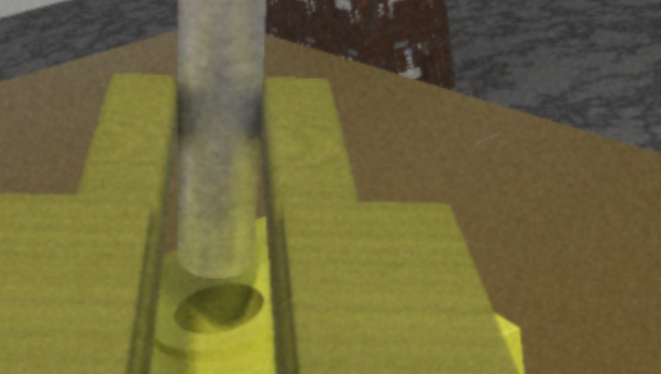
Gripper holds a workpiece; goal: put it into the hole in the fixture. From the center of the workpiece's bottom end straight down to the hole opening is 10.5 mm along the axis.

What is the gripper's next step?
Tilt the workpiece's upper end 11 degrees to the left and 8 degrees away from the viewer, pivoting on its leading end. Move the workpiece 1.5 mm to the left and 1.9 mm toward the viewer. Then slide it straight in.

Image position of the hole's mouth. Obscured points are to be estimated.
(219, 307)

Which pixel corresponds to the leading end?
(215, 259)

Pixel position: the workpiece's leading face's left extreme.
(182, 261)

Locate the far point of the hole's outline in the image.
(214, 285)

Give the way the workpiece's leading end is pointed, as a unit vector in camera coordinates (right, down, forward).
[-0.03, 0.90, 0.43]

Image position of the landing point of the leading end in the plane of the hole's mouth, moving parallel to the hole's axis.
(224, 301)

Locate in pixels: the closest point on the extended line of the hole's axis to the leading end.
(209, 265)

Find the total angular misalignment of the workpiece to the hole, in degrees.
14 degrees
